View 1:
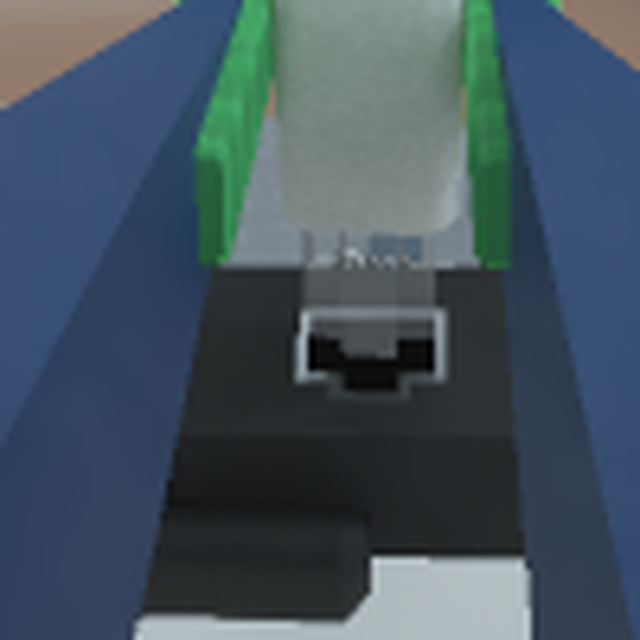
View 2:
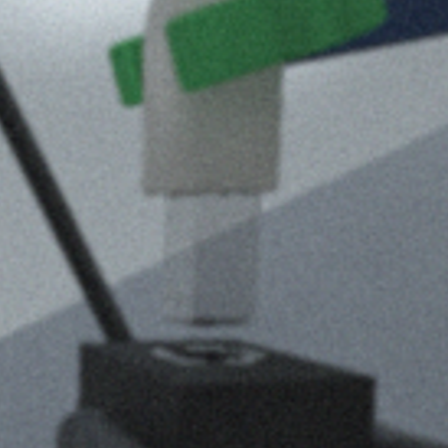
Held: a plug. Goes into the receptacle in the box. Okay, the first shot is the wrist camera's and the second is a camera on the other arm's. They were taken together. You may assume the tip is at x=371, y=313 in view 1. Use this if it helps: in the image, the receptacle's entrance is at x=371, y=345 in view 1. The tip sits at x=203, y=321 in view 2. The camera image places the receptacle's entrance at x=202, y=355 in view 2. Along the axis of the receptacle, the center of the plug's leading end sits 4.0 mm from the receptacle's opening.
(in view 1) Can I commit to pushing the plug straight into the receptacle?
Yes. It's lined up and straight, so slide it straight in.
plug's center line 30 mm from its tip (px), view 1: x=369, y=47
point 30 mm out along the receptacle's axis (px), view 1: x=369, y=86
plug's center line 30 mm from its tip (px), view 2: x=211, y=61
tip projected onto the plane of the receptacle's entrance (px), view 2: x=202, y=355
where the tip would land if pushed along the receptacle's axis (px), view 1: x=371, y=345
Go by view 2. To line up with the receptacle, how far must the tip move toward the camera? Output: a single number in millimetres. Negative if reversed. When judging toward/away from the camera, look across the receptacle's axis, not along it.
0.0
